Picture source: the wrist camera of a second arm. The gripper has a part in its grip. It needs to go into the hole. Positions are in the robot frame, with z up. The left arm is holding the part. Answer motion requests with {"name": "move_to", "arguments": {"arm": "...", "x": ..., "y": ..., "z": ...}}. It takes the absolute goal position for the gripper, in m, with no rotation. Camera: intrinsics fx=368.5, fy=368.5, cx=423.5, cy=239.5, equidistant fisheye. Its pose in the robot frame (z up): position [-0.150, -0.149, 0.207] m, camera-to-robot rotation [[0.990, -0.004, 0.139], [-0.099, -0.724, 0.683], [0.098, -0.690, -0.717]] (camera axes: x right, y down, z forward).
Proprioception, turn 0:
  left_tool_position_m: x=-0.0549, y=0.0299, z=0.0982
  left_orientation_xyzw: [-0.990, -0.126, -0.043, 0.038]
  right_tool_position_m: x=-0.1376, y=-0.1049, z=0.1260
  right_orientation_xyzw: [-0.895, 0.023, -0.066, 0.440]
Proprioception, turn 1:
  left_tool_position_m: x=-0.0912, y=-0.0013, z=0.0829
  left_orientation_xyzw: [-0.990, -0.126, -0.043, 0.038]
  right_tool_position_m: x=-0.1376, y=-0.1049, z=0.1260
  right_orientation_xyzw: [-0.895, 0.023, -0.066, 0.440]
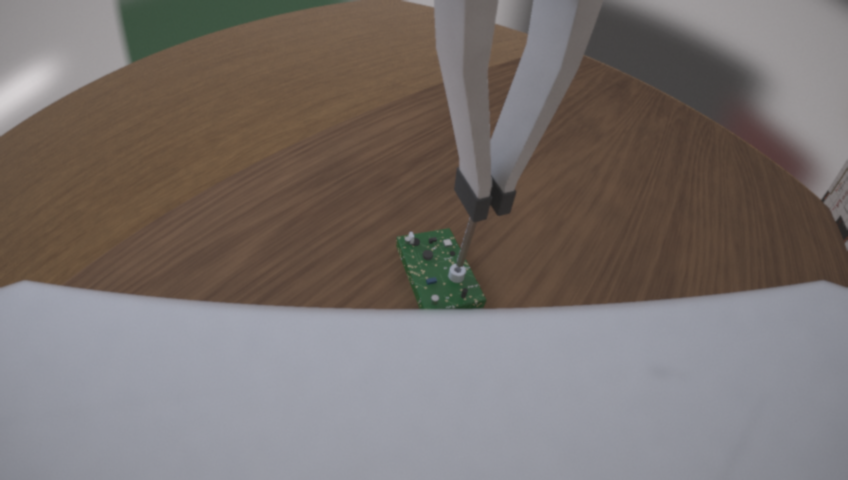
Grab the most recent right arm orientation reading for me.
[-0.895, 0.023, -0.066, 0.440]

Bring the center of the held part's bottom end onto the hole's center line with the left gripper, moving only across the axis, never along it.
{"name": "move_to", "arguments": {"arm": "left", "x": -0.0900, "y": 0.0023, "z": 0.0829}}
